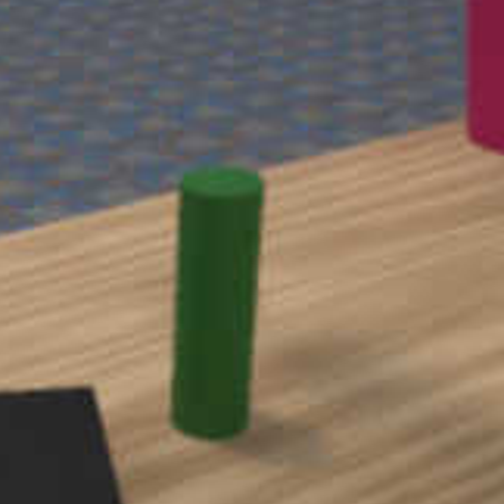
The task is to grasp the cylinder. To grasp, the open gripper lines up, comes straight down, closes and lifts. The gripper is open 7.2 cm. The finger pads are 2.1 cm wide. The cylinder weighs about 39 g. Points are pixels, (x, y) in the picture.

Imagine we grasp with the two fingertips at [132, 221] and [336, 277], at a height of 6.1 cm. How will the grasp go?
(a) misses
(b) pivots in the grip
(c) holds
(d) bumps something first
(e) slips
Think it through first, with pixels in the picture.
Way in: clear.
The fingers overlap it by 2.4 cm from their tips.
Width at the pads: 2.5 cm
Once gripped, the pads press on it head-on.
Weight: about 39 g
Center of mass: [215, 306], 0.5 cm horizontally from the middle of where it's gripped
The pads can hold that.
Answer: c
